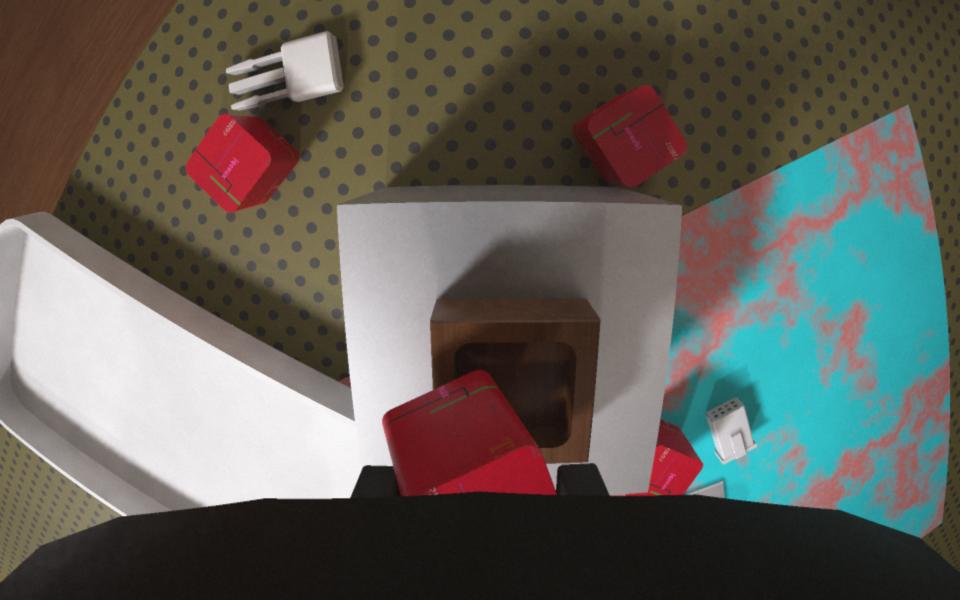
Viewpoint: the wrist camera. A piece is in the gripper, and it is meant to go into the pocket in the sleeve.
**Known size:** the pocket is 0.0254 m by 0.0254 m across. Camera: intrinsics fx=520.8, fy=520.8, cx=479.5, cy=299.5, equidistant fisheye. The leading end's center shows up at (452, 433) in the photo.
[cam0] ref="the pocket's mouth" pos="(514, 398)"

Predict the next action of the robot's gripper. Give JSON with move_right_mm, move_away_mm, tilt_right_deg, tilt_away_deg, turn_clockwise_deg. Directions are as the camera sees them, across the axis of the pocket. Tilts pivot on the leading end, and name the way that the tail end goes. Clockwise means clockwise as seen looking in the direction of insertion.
{"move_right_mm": 13.1, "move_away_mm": -5.7, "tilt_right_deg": -18, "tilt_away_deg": -5, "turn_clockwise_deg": 20}
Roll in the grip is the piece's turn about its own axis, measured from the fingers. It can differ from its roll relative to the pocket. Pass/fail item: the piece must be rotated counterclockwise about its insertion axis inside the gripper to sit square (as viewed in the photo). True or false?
False
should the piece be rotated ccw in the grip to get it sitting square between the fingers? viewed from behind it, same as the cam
no
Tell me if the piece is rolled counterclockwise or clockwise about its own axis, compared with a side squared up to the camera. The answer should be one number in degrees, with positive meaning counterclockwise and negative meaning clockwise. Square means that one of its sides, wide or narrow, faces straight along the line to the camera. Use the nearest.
1.2
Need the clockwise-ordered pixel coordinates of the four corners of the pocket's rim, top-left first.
(453, 342), (577, 341), (570, 447), (456, 448)
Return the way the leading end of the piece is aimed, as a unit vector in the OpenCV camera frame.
[-0.30, -0.35, 0.89]
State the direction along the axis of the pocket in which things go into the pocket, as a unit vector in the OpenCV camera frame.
[0.01, -0.28, 0.96]
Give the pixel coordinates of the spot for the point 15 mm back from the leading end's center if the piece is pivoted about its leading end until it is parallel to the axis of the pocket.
(448, 474)
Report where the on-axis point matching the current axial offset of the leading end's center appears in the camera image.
(516, 409)
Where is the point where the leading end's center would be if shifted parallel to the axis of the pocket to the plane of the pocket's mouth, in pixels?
(453, 421)
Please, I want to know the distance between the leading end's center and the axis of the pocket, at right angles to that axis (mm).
14.3 mm
